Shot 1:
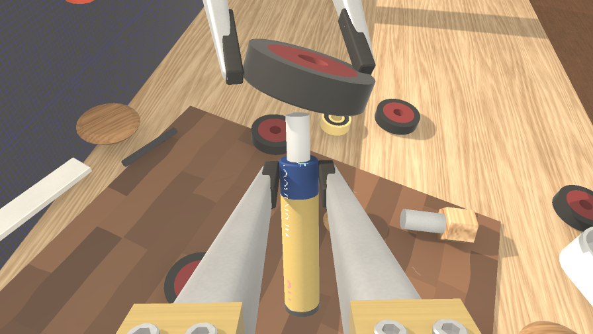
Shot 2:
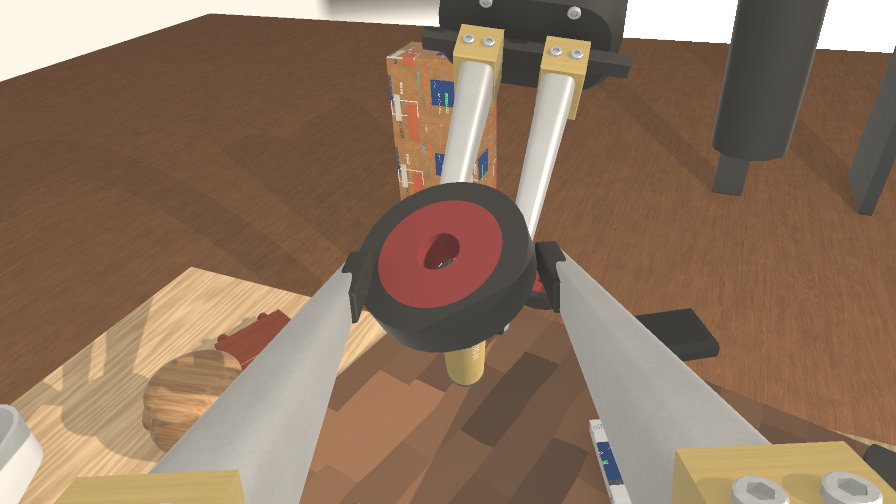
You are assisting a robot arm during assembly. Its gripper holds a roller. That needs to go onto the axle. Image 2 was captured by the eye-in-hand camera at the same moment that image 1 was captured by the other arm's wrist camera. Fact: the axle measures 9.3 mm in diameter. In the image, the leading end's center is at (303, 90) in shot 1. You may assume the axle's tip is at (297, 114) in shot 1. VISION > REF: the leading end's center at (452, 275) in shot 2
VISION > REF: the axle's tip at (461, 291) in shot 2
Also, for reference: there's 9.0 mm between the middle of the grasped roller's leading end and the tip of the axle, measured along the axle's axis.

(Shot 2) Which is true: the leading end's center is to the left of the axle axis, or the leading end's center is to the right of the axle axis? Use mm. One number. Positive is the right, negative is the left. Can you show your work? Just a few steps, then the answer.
Leading end at (452, 275), axle at (461, 291)
Gap along the axis ≈ 9.0 mm
Pushed straight on, it lands at (453, 287)
Its miss has a component of 7.8 px to the left
Scale that way ≈ 3.42 px/mm
Offset = 7.8 / 3.42 = 2.3 mm
So: -2.3
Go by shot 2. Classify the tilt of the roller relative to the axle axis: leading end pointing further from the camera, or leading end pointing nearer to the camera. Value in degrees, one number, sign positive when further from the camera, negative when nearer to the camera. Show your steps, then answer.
Leading end at (452, 275)
10 mm back along its center line: (440, 255)
If it were straight, that would be at (451, 260)
The difference has a component of 6.9 px further from the camera
At about 3.42 px/mm, that's 6.9 / 3.42 = 2.0 mm
Its tail end leans asin(2.0 / 10) = 12° that way, so its leading end points nearer to the camera
So: -12
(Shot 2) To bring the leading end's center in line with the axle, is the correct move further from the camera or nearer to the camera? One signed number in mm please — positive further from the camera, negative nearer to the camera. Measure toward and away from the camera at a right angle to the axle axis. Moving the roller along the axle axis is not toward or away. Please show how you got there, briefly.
Shot 2: leading end at (452, 275), axle at (461, 291)
Shot 1: leading end at (303, 90), axle at (297, 114)
Let g be the gap along the axis, d the offset away from shot 2's camera, and s the offset to the right in shot 2
s ≈ -2.3 mm
In shot 2 it looks 4.5 mm out along the axis: 0.37 g + 0.93 d + 0.02 s = 4.5
In shot 1 it looks 8.8 mm out along the axis: 0.98 g - 0.18 d - 0.05 s = 8.8
Solving: g = 9.1 mm, d = 1.3 mm
So: -1.3
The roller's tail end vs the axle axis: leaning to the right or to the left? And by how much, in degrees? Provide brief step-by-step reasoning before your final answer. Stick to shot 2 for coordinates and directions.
Leading end at (452, 275)
10 mm back along its center line: (440, 255)
If it were straight, that would be at (451, 260)
The difference has a component of 9.9 px to the left
At about 3.78 px/mm, that's 9.9 / 3.78 = 2.6 mm
Its tail end leans asin(2.6 / 10) = 15° that way, so its leading end points to the right
So: 15° left
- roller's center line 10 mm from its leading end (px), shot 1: (311, 65)
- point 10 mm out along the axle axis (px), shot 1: (296, 88)
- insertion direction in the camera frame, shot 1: [0.03, 0.95, 0.31]
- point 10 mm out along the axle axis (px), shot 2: (460, 277)
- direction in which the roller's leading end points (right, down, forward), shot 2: [0.31, 0.57, 0.76]
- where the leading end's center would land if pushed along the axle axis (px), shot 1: (304, 114)
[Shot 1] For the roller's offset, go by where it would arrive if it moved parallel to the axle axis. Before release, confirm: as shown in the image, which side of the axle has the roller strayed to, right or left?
Right
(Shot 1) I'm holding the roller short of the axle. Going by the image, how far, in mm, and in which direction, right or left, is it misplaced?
2.5 mm, right
